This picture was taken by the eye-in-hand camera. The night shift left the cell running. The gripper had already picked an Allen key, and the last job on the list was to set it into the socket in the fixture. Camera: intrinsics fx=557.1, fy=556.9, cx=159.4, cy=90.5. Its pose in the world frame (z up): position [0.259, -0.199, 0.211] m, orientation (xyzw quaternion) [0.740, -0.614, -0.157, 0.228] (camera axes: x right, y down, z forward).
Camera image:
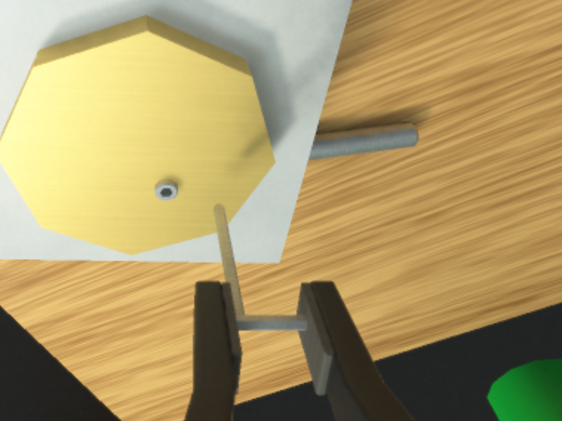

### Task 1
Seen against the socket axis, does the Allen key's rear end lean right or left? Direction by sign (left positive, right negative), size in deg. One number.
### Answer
1
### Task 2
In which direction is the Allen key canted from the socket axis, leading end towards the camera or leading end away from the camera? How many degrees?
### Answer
away, 7°
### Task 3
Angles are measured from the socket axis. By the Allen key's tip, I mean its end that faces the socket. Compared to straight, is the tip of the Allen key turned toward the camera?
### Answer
No
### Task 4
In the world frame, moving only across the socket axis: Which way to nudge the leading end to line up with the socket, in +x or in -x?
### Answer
-x
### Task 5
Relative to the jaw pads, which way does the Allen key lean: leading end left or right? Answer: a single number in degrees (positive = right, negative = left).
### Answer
0
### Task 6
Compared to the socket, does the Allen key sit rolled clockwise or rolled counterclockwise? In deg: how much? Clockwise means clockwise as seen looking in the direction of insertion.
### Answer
Can't tell exactly from this view: somewhere between 25° clockwise and 19° counterclockwise. A closer look or another angle would help.
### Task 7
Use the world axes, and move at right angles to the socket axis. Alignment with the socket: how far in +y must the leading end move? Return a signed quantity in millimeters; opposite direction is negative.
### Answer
13.7
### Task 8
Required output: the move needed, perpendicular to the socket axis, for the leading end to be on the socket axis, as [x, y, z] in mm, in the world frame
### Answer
[-5.4, 13.7, 0.0]
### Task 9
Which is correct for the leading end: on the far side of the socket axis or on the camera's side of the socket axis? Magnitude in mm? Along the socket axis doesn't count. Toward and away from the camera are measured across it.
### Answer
camera's side, 0.6 mm
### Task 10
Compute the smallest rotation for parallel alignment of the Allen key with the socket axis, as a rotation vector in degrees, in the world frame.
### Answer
[3, -7, 0]
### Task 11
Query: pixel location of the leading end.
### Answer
[218, 207]
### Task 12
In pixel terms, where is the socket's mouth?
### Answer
[166, 192]
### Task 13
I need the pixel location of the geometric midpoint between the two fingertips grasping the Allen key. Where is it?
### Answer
[262, 301]
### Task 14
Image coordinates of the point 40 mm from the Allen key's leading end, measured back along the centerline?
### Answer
[238, 317]
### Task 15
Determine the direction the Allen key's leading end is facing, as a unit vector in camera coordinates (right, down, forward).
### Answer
[-0.01, -0.42, 0.91]
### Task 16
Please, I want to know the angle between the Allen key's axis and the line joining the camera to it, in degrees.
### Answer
37°
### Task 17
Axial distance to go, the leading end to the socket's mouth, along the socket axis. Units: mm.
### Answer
9.7 mm
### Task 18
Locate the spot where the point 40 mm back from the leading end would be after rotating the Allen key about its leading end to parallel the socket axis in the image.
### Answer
[242, 331]
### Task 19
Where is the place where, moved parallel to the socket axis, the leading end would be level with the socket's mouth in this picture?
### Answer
[214, 185]
